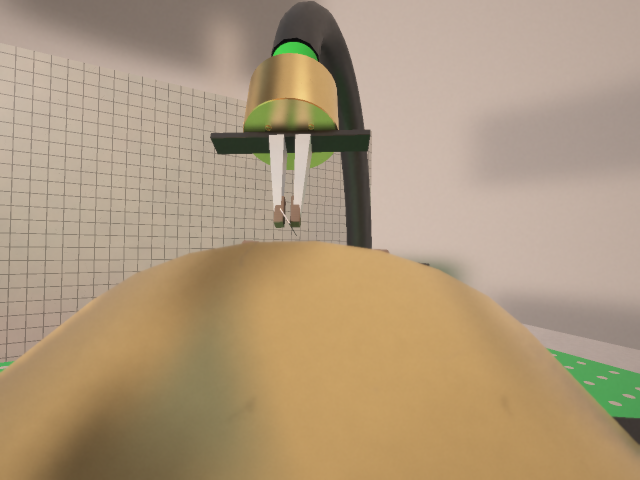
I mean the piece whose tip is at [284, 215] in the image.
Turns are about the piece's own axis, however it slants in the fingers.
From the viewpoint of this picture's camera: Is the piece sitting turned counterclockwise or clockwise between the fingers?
Counterclockwise

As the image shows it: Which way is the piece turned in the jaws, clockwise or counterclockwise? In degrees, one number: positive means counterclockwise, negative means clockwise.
31.9

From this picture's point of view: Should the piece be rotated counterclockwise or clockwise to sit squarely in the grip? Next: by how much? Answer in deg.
31.9° clockwise
